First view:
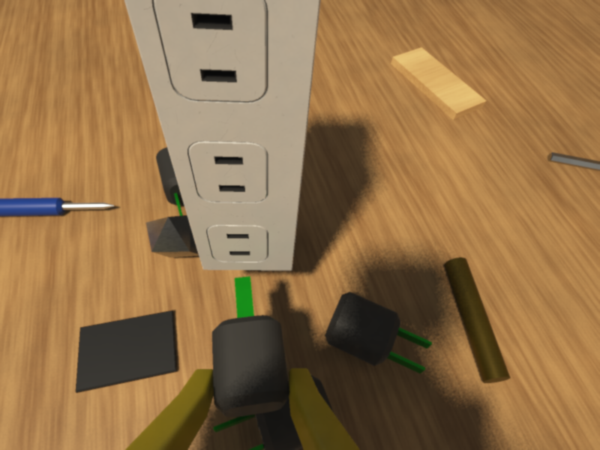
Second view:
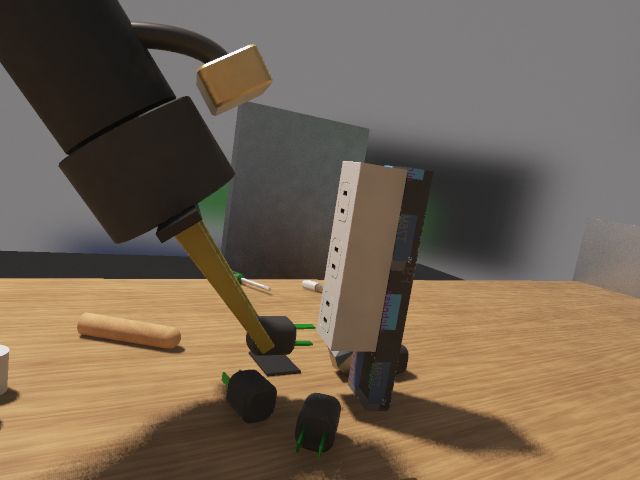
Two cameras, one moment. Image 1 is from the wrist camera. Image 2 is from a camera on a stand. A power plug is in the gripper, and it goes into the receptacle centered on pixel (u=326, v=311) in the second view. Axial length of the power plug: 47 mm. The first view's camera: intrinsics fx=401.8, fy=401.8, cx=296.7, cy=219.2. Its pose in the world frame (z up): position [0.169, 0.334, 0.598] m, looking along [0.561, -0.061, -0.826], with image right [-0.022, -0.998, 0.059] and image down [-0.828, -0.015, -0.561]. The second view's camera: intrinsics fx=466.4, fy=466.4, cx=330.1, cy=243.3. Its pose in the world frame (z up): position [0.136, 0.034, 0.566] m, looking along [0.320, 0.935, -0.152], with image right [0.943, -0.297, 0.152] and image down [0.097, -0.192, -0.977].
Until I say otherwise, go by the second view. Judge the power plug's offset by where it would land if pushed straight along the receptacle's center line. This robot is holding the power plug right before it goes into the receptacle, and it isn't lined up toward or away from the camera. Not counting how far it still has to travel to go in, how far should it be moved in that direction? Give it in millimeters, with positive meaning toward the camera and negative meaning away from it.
+4.8 mm

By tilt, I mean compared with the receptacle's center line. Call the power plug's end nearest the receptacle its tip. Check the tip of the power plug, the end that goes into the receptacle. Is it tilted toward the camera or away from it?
Away from it

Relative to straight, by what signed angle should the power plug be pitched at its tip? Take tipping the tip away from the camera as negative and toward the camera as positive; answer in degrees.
+7°

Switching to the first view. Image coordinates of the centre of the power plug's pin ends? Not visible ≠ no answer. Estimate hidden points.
[243, 284]

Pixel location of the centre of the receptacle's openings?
[238, 245]

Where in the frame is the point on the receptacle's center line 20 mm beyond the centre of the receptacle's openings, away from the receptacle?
[235, 293]

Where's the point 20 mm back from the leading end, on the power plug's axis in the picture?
[247, 332]

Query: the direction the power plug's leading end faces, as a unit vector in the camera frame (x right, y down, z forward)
[-0.15, -0.82, 0.55]

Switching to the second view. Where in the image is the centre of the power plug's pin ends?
[313, 334]

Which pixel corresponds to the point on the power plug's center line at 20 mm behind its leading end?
[287, 335]

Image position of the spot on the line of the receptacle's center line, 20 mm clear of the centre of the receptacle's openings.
[300, 310]

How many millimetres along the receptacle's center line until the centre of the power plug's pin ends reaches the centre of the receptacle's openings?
8.0 mm

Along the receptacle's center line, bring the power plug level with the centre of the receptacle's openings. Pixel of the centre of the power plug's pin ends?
[323, 335]

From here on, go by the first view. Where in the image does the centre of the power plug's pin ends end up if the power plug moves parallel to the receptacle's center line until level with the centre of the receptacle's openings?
[244, 266]
